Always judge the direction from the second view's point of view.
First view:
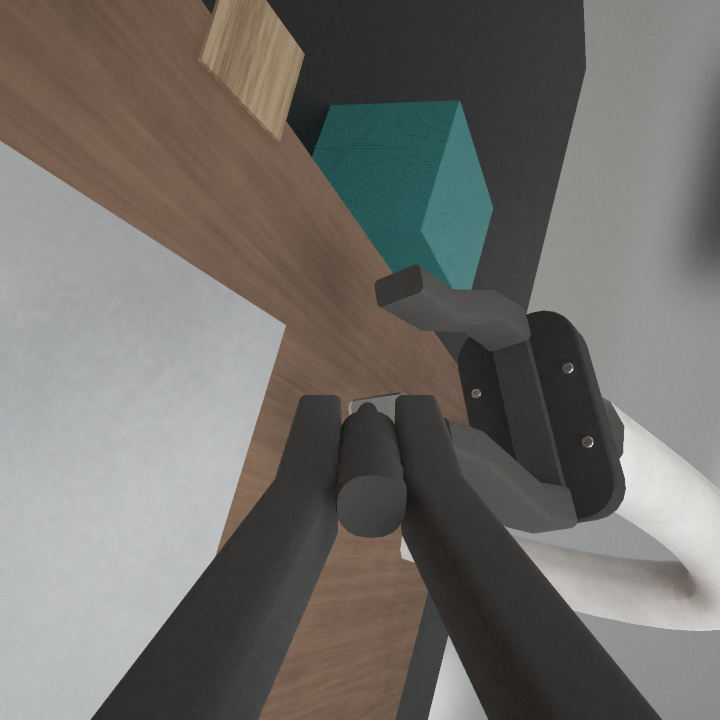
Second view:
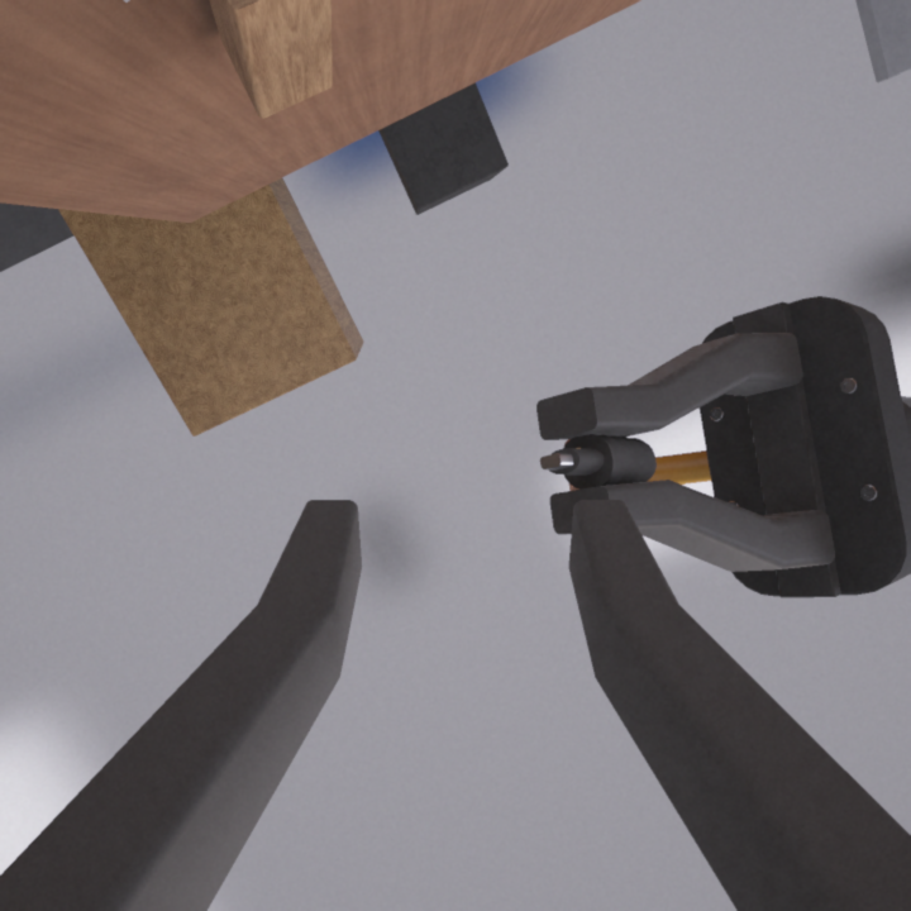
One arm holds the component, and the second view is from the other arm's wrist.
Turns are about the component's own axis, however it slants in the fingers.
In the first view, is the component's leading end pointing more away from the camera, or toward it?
away
